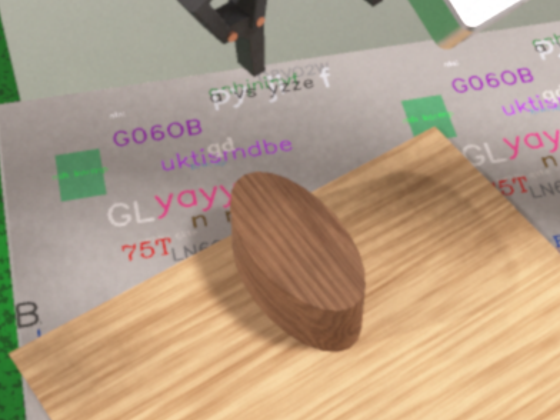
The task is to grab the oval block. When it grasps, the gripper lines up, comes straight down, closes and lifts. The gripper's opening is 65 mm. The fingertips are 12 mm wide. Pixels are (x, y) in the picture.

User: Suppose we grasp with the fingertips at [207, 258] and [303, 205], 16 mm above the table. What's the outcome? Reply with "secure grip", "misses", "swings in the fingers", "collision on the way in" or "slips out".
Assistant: secure grip
